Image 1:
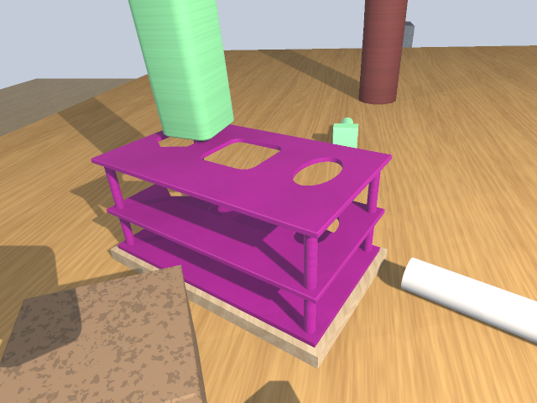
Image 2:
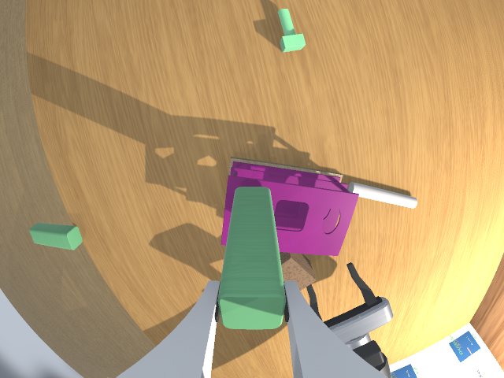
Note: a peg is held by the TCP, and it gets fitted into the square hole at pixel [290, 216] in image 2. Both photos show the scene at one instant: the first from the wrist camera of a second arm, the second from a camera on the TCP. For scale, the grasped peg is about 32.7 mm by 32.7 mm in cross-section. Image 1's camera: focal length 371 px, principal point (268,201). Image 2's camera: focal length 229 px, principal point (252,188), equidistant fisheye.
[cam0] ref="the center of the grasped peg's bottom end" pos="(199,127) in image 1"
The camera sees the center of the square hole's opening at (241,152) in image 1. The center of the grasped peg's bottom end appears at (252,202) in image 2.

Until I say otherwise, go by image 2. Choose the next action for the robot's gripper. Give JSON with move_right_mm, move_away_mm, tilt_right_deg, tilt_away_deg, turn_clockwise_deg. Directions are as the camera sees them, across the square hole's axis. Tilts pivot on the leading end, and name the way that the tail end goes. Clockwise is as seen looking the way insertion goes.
{"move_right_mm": 33.2, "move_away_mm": 24.1, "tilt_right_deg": 1, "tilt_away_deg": -5, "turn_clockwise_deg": 8}
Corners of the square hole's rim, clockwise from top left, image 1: (195,157), (236,137), (285,147), (247,171)
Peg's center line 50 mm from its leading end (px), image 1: (180,35)
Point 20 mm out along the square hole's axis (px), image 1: (238,113)
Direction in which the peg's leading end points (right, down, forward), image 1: [0.09, 0.82, 0.56]
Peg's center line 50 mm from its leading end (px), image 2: (252,234)
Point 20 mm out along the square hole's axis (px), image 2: (293,226)
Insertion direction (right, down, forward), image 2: [0.00, -0.34, 0.94]
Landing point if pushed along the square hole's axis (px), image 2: (252,200)
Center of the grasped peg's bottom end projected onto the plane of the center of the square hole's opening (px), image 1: (200,133)
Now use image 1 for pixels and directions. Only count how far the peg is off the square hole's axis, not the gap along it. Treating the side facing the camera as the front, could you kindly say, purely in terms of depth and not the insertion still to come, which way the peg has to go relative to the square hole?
Toward the front
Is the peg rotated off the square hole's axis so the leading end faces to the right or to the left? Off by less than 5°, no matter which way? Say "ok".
ok
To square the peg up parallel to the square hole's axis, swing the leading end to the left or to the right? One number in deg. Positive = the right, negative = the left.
-3
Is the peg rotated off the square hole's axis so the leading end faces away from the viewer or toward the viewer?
Away
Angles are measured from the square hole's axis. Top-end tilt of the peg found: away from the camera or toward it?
The top end is tilted 4° toward the camera.
